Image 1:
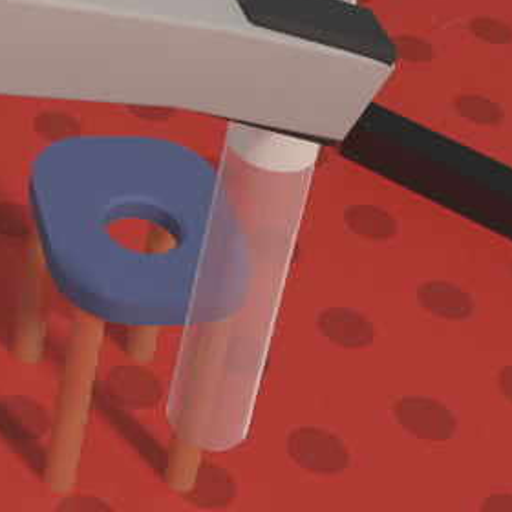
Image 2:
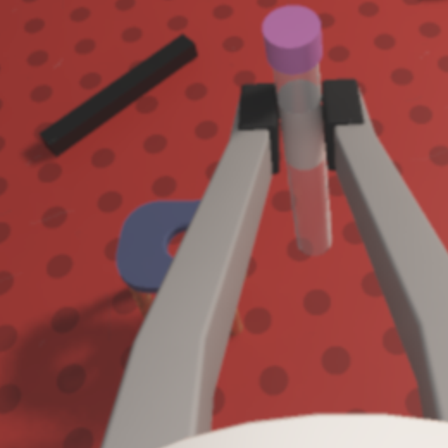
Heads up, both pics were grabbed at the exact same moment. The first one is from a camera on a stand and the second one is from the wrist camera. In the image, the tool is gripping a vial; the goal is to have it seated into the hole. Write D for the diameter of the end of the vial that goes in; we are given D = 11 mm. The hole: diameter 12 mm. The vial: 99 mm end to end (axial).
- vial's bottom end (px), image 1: [205, 422]
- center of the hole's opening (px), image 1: [143, 223]
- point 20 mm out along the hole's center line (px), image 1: [163, 123]
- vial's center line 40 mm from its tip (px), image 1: [258, 199]
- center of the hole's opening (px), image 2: [183, 241]
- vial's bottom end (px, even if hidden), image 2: [314, 241]
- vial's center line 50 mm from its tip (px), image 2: [304, 151]
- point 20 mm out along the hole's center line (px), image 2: [172, 209]
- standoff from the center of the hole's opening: 2.3 mm
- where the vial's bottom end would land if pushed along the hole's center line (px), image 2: [314, 245]
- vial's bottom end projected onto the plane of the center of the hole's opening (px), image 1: [203, 434]
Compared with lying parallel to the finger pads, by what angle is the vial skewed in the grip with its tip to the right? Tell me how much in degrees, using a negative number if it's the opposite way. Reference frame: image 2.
2
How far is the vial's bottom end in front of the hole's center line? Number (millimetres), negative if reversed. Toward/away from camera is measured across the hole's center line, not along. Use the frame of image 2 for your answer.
13.0
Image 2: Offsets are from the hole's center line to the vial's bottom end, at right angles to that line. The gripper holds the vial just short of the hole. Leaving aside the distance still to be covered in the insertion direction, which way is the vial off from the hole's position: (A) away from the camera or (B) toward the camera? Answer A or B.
B
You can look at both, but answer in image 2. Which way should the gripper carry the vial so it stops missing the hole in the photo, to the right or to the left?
It should carry it to the left.
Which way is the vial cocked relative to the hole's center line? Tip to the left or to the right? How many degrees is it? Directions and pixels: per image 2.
0°
